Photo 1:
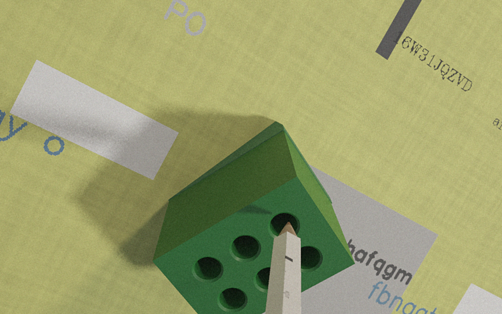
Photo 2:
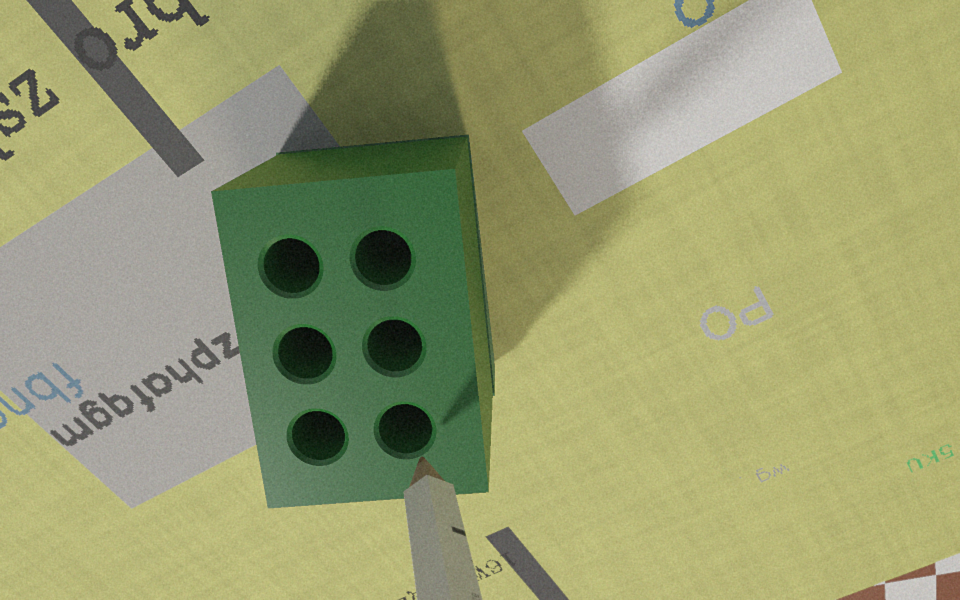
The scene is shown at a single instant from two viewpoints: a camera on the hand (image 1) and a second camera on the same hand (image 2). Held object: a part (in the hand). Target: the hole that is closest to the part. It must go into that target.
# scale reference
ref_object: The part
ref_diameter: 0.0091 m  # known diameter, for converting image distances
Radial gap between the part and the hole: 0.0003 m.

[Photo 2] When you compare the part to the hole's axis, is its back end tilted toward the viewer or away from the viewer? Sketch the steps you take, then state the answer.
Leading end at (421, 459)
30 mm back along its center line: (437, 540)
If it were straight, that would be at (403, 551)
The difference has a component of 16.8 px toward the viewer
At about 6.11 px/mm, that's 16.8 / 6.11 = 2.7 mm
Its back end leans asin(2.7 / 30) = 5° that way, so its leading end points away from the viewer
So: toward
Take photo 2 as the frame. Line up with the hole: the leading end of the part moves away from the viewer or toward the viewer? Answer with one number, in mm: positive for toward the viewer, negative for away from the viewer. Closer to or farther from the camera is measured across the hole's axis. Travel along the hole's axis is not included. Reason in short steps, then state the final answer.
Photo 2: leading end at (421, 459), hole at (405, 430)
Photo 1: leading end at (288, 223), hole at (283, 226)
Let g be the gap along the axis, d the offset away from photo 2's camera, and s the offset to the right in photo 2
s ≈ 4.1 mm
In photo 2 it looks 4.1 mm out along the axis: 0.43 g + 0.9 d - 0.03 s = 4.1
In photo 1 it looks -0.8 mm out along the axis: 0.51 g - 0.06 d - 0.86 s = -0.8
Solving: g = 5.6 mm, d = 2.0 mm
So: 2.0
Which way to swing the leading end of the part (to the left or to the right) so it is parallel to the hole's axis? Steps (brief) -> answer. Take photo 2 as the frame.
Leading end at (421, 459)
30 mm back along its center line: (437, 540)
If it were straight, that would be at (403, 551)
The difference has a component of 30.3 px to the right
At about 6.92 px/mm, that's 30.3 / 6.92 = 4.4 mm
Its back end leans asin(4.4 / 30) = 8° that way, so its leading end points to the left
So: right
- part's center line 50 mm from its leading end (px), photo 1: (284, 306)
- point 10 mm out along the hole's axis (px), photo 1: (286, 242)
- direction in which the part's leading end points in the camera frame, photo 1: [0.10, -0.26, 0.96]
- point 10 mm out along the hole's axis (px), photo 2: (398, 455)
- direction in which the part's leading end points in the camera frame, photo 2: [-0.13, -0.22, 0.97]
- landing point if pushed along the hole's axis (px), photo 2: (424, 445)
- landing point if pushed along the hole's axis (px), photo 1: (286, 215)
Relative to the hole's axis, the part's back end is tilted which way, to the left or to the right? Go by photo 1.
left
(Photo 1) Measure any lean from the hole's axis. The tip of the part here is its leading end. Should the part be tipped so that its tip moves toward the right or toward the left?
Its tip should move toward the left.
